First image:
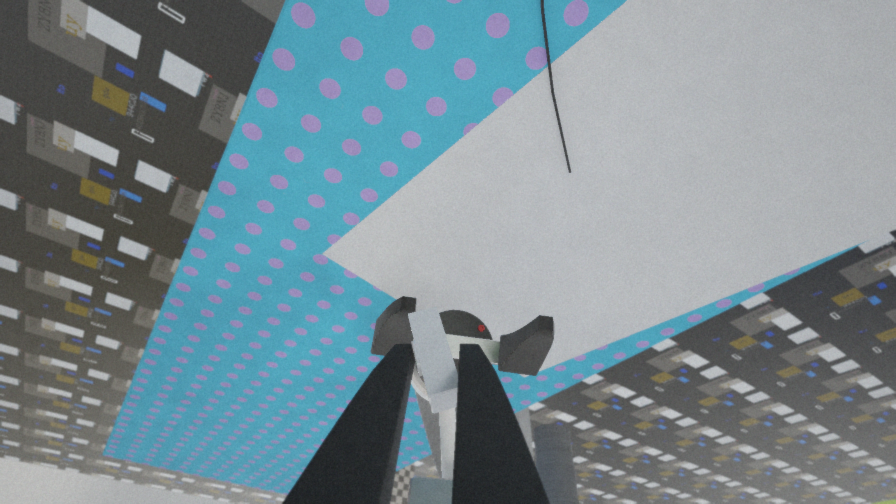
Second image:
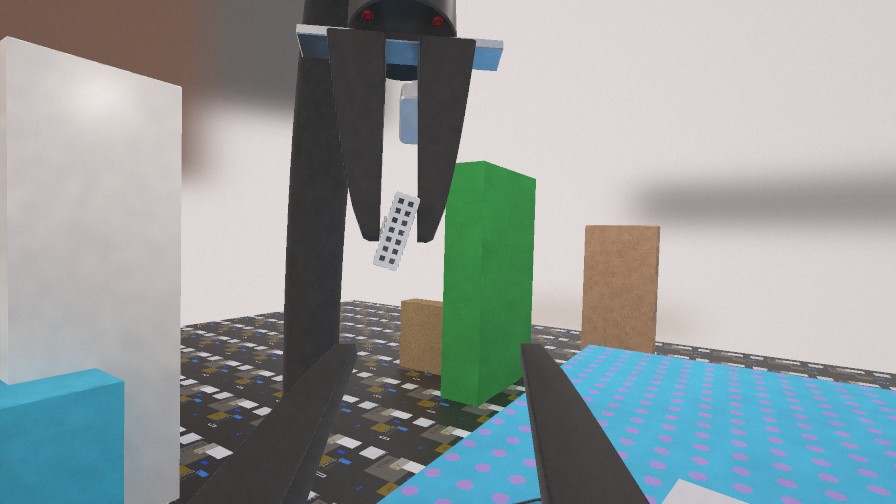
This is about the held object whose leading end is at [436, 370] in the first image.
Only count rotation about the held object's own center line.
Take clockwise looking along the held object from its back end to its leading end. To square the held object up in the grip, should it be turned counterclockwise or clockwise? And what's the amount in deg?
clockwise, 17 degrees
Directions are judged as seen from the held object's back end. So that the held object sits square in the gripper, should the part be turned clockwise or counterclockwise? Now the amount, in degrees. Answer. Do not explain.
clockwise, 17 degrees
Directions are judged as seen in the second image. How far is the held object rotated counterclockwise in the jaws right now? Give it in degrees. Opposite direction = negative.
-17
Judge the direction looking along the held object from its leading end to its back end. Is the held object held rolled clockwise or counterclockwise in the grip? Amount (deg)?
clockwise, 17 degrees
